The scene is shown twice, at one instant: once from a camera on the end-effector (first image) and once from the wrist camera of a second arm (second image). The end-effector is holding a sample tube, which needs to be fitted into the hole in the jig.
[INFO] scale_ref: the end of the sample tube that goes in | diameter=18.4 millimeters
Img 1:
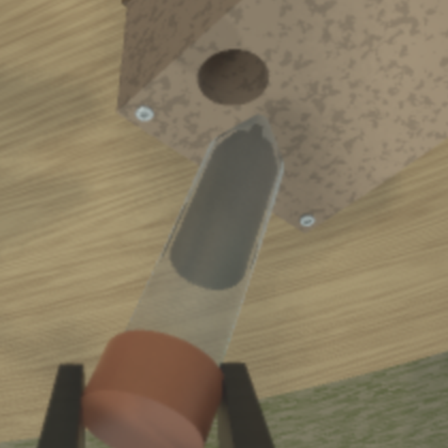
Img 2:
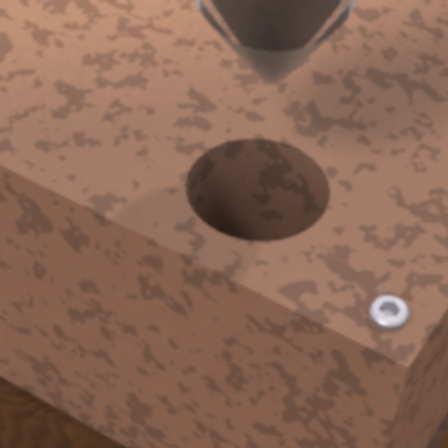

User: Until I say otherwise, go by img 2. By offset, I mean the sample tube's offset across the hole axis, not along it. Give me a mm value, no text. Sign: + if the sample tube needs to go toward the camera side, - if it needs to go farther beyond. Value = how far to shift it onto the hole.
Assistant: 6
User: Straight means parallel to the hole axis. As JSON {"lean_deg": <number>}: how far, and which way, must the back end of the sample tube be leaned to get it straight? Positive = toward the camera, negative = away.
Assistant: {"lean_deg": -18}
